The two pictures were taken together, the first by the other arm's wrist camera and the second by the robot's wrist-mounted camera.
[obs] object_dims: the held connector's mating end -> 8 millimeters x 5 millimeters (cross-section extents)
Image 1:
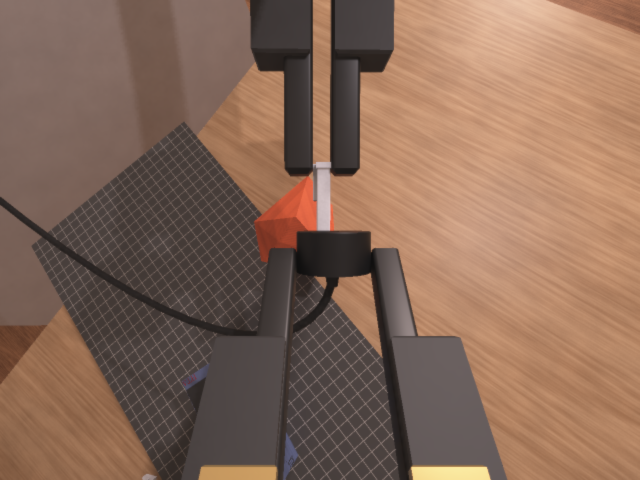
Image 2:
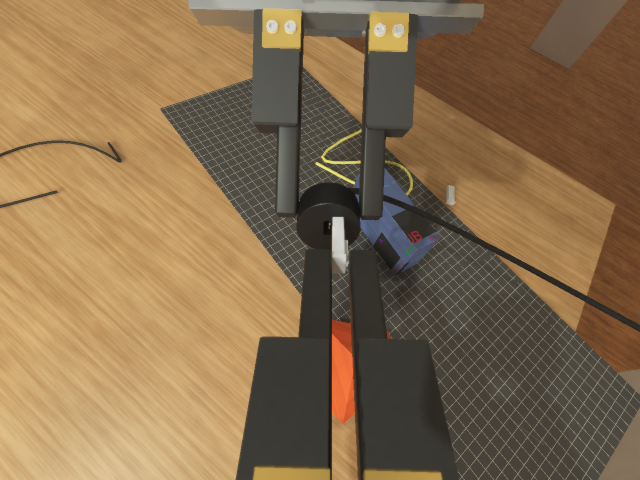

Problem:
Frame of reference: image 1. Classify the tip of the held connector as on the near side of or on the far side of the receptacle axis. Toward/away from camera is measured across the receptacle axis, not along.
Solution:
Near side
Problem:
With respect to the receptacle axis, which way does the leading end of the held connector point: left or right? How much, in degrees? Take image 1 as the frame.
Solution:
0 degrees
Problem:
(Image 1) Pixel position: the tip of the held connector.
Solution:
(323, 231)
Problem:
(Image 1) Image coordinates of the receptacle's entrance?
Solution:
(332, 231)
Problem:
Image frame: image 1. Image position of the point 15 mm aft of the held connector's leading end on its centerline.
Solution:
(323, 192)
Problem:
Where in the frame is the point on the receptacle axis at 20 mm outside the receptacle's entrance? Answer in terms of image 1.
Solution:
(332, 180)
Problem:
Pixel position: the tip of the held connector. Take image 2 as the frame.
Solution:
(337, 223)
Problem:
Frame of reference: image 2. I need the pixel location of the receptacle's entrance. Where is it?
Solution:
(329, 228)
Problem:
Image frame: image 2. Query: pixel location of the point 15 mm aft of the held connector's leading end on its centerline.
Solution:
(338, 246)
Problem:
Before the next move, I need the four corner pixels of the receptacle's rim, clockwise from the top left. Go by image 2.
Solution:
(323, 221), (335, 221), (334, 235), (323, 234)
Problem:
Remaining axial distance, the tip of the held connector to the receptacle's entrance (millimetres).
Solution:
0.1 mm
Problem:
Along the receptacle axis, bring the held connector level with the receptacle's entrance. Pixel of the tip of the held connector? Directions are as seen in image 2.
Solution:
(337, 223)
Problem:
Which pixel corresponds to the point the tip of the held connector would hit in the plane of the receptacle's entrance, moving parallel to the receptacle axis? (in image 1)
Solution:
(323, 231)
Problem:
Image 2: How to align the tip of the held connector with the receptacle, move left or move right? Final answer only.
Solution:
Left
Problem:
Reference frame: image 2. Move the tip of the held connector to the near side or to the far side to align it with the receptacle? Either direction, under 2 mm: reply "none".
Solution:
Far side
